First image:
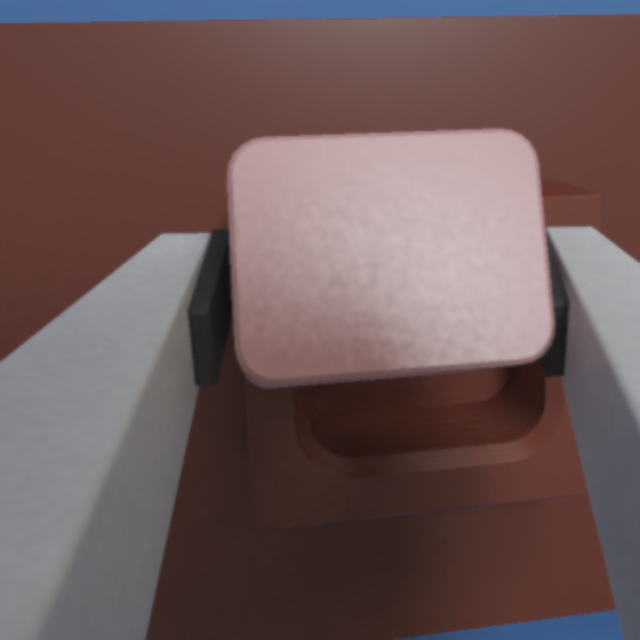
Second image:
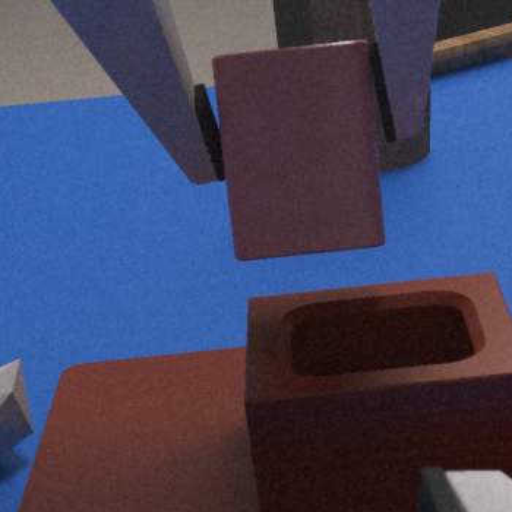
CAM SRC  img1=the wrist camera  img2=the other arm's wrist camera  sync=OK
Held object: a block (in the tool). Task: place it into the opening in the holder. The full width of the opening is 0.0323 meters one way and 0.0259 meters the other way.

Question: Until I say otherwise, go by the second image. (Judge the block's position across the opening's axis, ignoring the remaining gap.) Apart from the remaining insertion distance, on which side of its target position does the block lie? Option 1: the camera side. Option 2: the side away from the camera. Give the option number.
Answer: 2
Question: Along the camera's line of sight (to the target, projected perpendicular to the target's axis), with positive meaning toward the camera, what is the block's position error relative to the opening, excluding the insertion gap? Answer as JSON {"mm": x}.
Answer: {"mm": -12}
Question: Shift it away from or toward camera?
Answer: Toward
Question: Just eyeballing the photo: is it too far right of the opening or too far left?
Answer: It's too far left.
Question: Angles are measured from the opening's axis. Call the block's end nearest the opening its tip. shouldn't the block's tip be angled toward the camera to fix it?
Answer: no
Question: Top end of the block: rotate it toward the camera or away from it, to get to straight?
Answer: Toward
